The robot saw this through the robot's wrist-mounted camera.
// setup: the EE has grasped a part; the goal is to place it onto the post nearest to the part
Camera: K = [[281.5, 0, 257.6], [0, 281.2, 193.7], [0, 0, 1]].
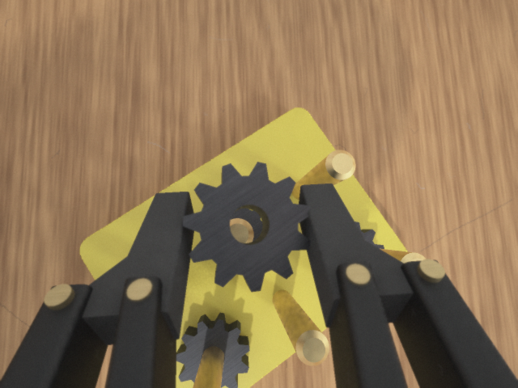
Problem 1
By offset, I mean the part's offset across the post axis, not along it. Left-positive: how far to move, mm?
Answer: 2.3 mm

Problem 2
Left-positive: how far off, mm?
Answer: -2.3 mm

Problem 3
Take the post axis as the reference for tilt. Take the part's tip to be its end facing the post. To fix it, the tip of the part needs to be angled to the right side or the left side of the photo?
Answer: It needs to be angled to the right side.

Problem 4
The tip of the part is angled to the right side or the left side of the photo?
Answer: It is angled to the left side.

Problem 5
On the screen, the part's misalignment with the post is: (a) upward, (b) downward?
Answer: (a) upward

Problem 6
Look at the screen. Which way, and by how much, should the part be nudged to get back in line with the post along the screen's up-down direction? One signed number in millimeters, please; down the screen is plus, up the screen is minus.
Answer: +2.7 mm
